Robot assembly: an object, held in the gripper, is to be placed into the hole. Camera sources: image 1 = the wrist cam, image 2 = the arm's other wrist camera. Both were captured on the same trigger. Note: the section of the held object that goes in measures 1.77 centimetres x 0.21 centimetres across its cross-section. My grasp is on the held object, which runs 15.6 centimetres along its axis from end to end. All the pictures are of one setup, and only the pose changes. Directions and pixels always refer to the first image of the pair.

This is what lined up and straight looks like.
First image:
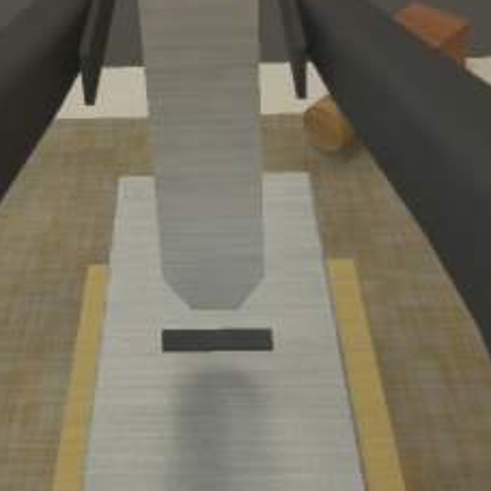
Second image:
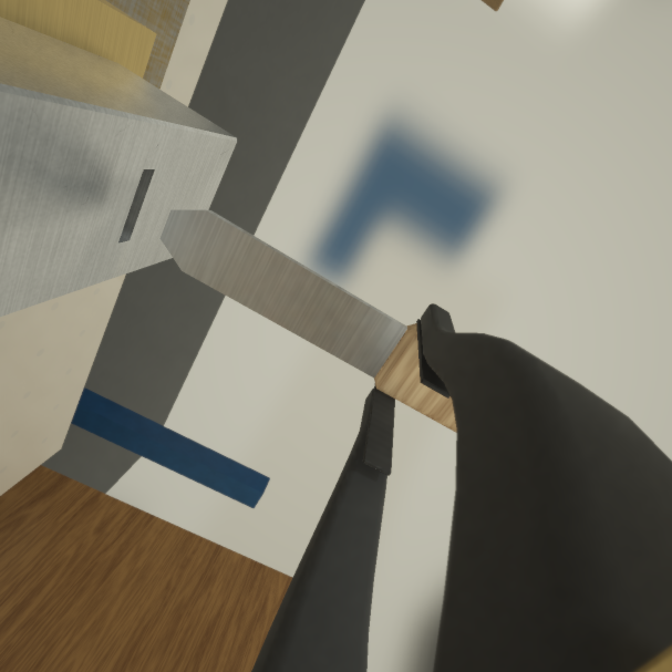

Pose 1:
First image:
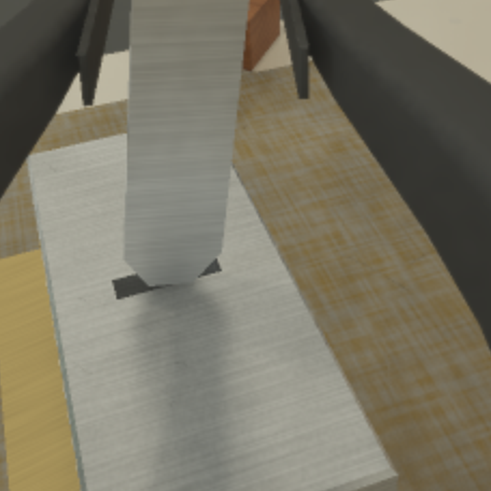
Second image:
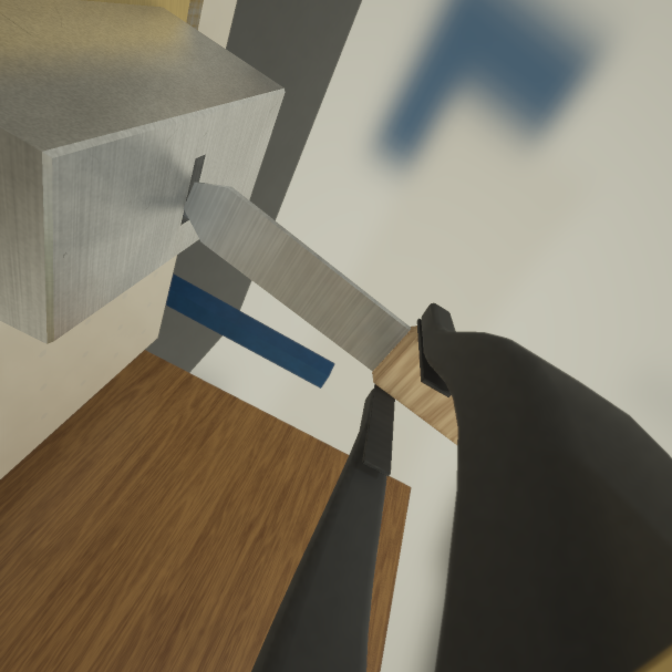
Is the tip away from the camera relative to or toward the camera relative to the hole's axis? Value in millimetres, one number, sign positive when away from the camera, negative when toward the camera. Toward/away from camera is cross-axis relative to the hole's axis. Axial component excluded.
-2.1

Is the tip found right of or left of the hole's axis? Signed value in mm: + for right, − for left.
+0.5

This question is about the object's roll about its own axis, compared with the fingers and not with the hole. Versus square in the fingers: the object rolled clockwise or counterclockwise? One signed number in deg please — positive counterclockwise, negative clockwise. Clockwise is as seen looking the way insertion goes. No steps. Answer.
+10

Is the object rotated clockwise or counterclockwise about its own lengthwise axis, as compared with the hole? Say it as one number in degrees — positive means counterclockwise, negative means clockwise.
-8

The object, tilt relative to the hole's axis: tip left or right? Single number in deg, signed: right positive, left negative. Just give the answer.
-6

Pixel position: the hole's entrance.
(167, 275)

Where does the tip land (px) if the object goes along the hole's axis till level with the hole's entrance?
(170, 284)

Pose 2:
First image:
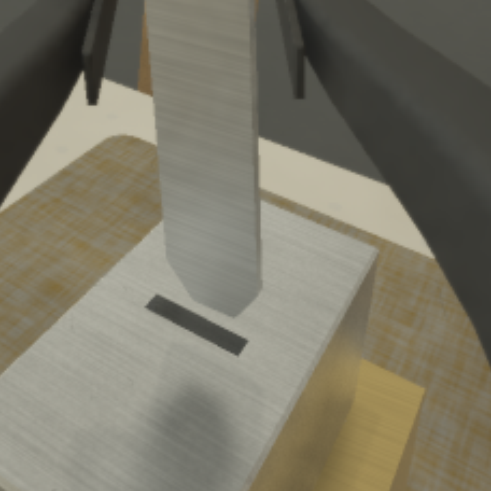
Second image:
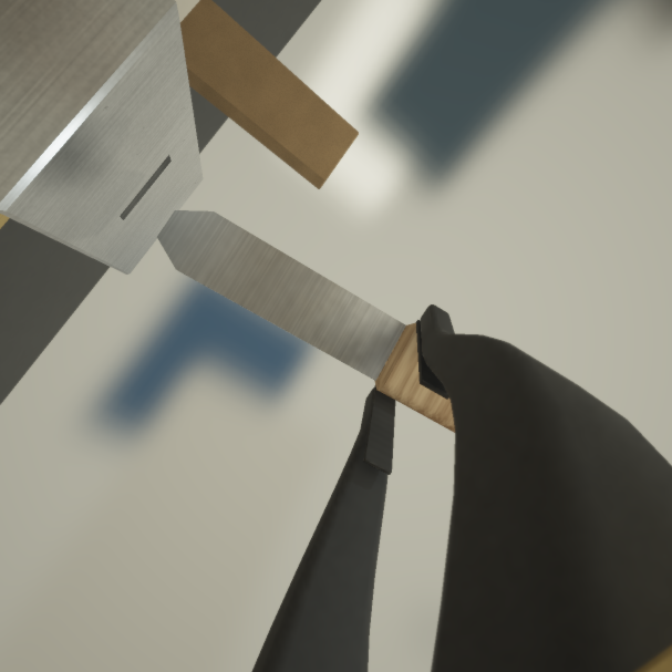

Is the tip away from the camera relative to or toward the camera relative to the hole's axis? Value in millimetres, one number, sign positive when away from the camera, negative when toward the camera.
-6.2

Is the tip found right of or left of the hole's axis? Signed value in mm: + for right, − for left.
+3.2

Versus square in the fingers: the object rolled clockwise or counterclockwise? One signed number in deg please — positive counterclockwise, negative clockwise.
-28

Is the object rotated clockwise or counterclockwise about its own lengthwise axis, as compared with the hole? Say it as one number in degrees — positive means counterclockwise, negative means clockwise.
+1

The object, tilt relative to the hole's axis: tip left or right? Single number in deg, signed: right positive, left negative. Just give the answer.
+7

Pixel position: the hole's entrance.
(195, 323)

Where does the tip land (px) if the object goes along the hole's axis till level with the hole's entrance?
(210, 352)

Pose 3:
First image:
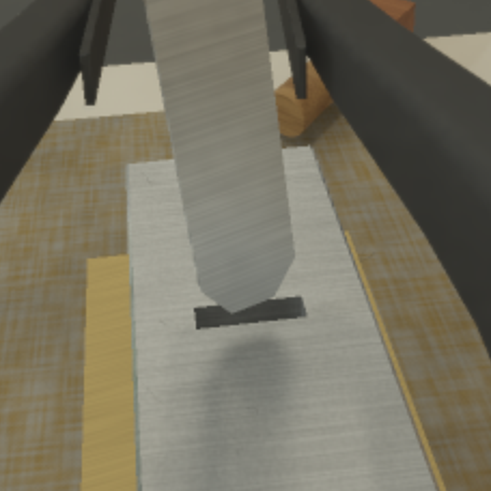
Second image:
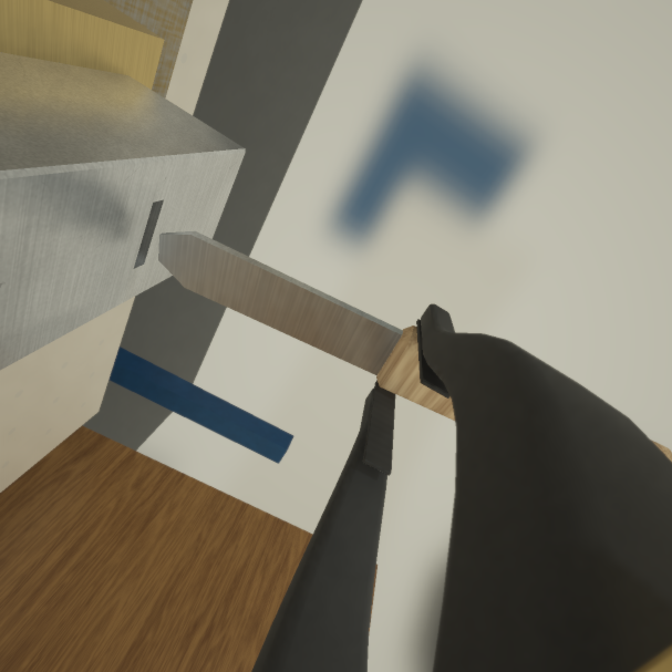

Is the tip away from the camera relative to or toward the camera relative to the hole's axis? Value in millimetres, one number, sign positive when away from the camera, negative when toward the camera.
-2.1

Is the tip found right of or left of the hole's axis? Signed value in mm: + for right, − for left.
+0.4

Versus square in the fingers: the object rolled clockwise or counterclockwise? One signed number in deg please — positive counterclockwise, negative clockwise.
+19

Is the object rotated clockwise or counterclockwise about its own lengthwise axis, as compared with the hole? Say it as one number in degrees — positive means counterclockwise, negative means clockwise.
+13

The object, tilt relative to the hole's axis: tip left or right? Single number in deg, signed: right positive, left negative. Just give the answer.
+5

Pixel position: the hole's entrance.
(250, 312)

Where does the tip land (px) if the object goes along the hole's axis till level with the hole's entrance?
(252, 322)
